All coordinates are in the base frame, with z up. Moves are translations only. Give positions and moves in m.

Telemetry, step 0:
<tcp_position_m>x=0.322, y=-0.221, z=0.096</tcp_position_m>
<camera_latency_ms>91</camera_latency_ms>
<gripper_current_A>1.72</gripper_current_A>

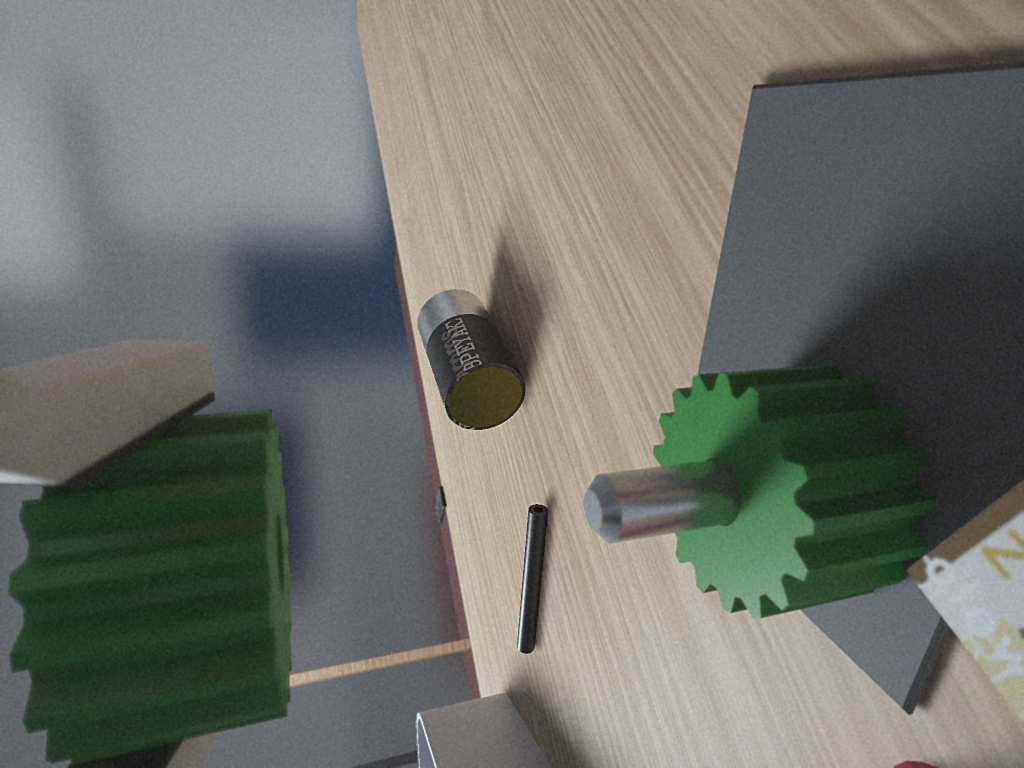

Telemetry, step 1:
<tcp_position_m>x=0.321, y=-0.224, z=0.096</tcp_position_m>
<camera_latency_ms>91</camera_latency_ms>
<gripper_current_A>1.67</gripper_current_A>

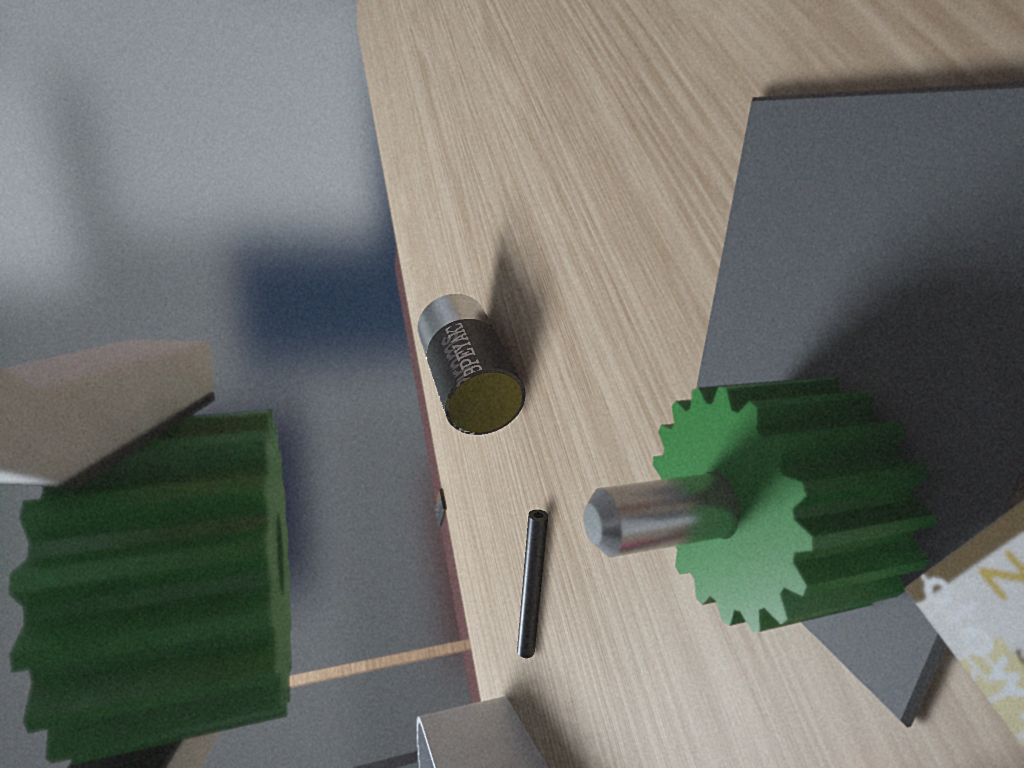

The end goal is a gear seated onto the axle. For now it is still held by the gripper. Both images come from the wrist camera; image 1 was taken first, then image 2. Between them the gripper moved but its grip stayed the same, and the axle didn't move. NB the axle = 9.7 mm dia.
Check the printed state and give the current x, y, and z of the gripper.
x=0.321, y=-0.224, z=0.096

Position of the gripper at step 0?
x=0.322, y=-0.221, z=0.096
